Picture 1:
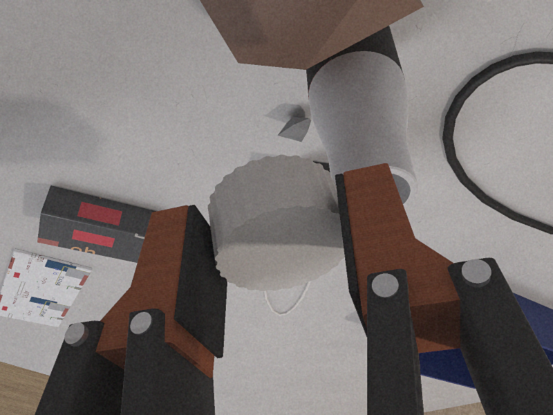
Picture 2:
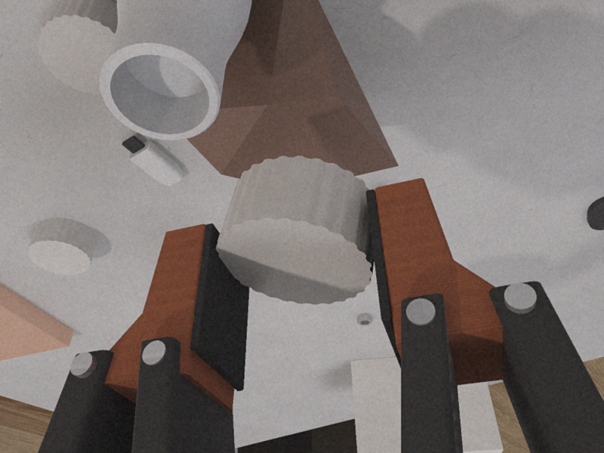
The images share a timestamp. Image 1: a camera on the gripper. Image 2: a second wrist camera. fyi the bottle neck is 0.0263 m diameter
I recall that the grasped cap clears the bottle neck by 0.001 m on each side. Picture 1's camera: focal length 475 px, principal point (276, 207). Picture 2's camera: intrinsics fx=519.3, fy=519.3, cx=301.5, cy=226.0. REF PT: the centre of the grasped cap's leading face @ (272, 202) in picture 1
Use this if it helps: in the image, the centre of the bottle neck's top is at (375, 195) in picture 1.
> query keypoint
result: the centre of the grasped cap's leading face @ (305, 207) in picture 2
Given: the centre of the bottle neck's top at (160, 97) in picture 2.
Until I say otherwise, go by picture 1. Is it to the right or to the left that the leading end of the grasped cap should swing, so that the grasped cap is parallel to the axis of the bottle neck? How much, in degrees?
10.8° right
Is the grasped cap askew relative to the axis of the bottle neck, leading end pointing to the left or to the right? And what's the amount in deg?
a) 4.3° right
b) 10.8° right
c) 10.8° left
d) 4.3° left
c
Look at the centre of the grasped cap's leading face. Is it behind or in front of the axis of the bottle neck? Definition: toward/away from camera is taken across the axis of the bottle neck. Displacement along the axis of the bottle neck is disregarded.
in front
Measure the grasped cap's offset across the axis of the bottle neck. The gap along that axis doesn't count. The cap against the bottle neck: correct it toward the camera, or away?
away
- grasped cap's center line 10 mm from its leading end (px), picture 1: (280, 232)
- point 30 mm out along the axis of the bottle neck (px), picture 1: (391, 280)
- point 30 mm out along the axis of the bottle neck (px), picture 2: (134, 198)
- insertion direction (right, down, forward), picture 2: [-0.01, -0.78, 0.63]
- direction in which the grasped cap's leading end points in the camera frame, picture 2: [0.17, -0.80, 0.58]
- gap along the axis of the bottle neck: 17 mm
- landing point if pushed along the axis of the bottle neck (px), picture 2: (304, 156)
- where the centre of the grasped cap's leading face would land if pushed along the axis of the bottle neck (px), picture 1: (271, 155)
